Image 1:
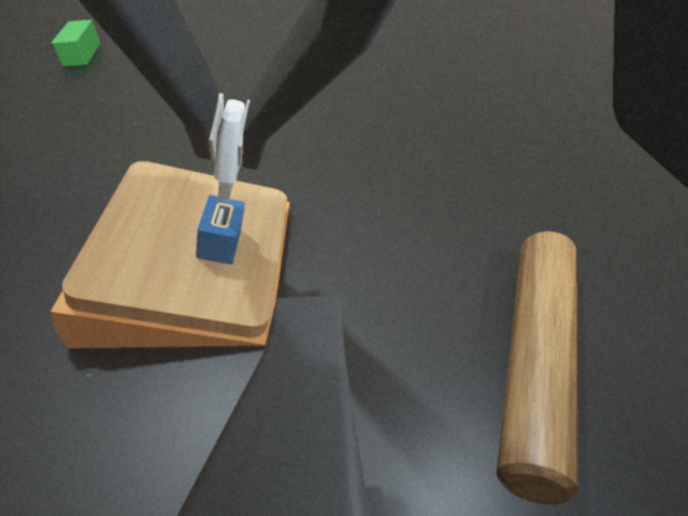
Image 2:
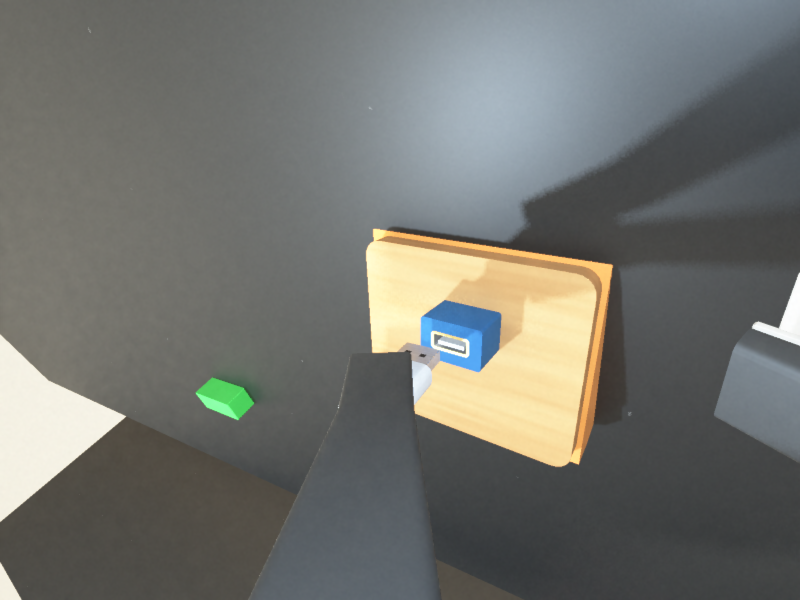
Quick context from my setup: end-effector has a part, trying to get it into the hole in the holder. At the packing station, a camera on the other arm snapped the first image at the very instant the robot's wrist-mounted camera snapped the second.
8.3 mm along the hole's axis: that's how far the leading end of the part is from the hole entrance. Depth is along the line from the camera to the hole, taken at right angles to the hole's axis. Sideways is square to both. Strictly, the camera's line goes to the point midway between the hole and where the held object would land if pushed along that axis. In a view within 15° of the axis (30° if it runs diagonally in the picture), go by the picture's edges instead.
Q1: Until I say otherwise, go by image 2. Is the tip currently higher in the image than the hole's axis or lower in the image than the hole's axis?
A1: Higher
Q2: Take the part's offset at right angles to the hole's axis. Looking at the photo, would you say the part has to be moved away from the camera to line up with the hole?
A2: No
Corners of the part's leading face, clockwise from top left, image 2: (406, 341), (440, 349), (440, 361), (407, 353)
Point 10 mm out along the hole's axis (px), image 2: (434, 357)
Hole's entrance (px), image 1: (222, 215)
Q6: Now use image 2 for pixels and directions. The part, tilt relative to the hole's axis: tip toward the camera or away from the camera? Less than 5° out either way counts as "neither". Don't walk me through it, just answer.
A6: neither
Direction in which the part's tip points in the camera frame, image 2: [0.46, -0.37, 0.81]
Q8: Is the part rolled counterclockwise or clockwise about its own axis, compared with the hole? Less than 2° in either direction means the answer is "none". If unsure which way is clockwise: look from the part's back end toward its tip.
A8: none
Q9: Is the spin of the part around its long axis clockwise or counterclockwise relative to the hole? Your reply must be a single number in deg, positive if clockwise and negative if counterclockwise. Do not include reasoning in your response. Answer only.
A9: 0
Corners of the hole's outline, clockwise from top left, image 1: (219, 204), (231, 207), (225, 226), (213, 223)
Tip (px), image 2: (423, 351)
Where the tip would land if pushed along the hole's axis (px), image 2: (435, 340)
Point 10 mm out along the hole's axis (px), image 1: (224, 196)
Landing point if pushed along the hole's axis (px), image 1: (224, 206)
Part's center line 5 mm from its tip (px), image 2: (416, 358)
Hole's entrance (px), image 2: (449, 343)
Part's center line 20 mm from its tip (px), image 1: (229, 151)
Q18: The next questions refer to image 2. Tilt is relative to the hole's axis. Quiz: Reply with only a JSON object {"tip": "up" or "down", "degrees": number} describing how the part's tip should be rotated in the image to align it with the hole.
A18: {"tip": "down", "degrees": 4}
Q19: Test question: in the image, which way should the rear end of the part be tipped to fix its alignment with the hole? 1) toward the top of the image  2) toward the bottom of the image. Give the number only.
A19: 1
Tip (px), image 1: (225, 191)
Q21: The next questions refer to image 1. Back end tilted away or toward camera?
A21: toward
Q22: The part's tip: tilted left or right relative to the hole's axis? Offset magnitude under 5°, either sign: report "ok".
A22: ok
